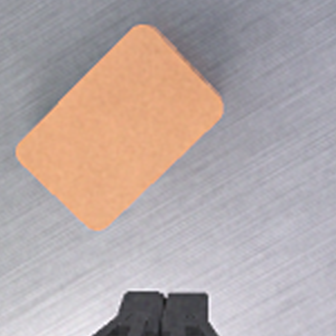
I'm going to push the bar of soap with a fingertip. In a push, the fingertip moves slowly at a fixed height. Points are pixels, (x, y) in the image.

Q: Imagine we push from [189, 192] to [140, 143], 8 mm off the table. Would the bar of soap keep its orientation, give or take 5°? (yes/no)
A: yes
